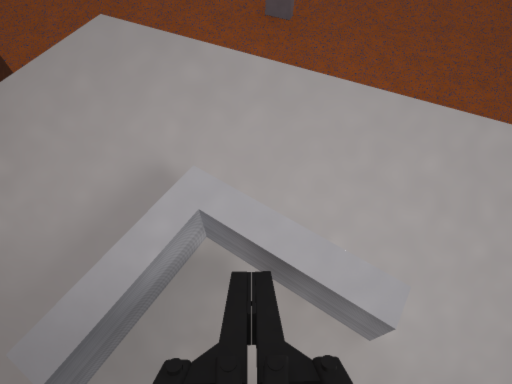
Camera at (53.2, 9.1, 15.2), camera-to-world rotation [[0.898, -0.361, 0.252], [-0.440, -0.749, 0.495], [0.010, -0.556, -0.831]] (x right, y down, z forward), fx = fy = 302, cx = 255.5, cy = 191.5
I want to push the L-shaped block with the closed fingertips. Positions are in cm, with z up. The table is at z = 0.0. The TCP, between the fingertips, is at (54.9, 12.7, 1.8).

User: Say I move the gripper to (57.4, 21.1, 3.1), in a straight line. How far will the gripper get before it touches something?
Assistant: About 0.7 cm
